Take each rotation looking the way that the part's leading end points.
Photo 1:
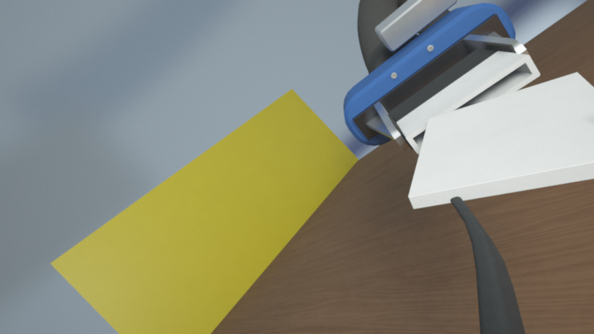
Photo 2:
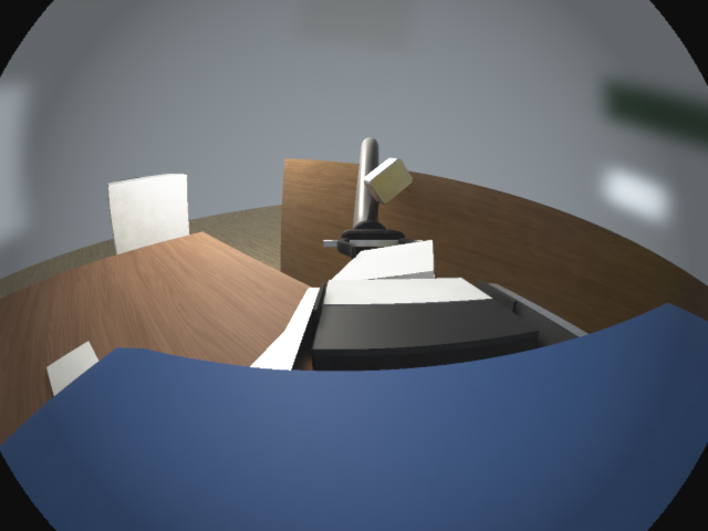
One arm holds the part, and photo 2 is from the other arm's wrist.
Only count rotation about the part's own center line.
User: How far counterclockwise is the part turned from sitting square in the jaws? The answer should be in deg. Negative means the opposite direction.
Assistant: -14
